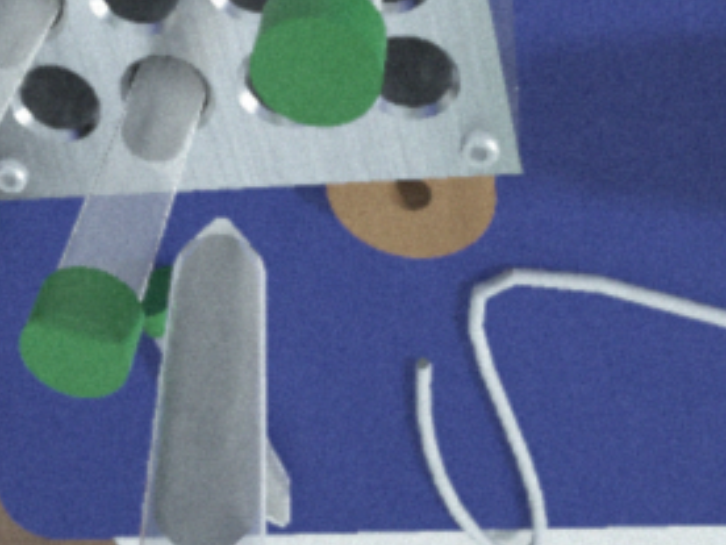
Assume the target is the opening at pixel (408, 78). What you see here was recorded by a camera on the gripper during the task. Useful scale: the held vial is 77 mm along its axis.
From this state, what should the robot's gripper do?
Swing the held vial's rear end 8 degrees left and 17 degrees to the far side, pivoting on its tip. Shift the held vial 0.0217 m right and 0.0088 m to the near side. Then push it straight in.
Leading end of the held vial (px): (221, 228)
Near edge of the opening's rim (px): (415, 42)
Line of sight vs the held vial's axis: 32 degrees
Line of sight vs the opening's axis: 41 degrees
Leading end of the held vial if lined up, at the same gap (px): (397, 214)
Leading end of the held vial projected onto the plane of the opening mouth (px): (255, 94)
